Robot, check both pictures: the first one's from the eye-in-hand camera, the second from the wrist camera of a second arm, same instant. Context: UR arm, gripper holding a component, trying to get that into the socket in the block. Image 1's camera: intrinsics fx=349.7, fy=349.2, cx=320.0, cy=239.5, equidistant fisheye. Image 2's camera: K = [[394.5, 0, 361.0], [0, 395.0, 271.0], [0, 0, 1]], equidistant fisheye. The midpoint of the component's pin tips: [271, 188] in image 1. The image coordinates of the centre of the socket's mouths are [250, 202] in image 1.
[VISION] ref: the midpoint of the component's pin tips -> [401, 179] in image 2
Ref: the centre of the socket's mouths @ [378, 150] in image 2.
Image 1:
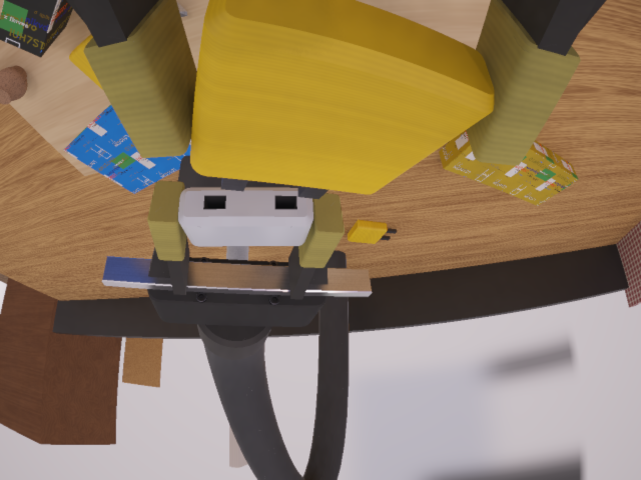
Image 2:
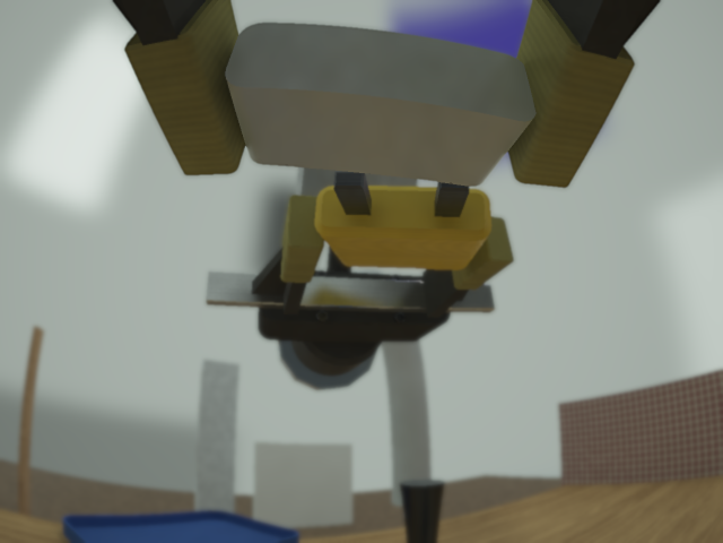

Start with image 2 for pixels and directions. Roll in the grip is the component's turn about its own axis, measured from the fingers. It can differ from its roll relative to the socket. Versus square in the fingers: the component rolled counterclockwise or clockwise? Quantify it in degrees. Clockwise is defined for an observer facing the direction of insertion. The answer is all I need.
counterclockwise, 3°
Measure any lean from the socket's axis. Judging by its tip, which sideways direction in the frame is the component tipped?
Left
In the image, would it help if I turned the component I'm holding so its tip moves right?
Yes
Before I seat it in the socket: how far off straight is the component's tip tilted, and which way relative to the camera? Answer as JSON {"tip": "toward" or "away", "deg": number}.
{"tip": "toward", "deg": 8}
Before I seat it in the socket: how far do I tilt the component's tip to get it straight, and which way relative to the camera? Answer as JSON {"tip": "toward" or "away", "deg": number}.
{"tip": "away", "deg": 8}
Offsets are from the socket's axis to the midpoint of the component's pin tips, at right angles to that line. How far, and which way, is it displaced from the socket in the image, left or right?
6 mm right
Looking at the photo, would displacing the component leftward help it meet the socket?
Yes
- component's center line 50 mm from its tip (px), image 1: [345, 78]
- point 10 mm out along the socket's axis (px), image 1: [249, 187]
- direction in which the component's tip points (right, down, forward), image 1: [-0.36, 0.22, 0.91]
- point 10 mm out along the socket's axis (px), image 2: [371, 176]
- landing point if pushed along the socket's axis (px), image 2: [411, 154]
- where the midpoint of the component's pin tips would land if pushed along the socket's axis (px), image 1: [270, 202]
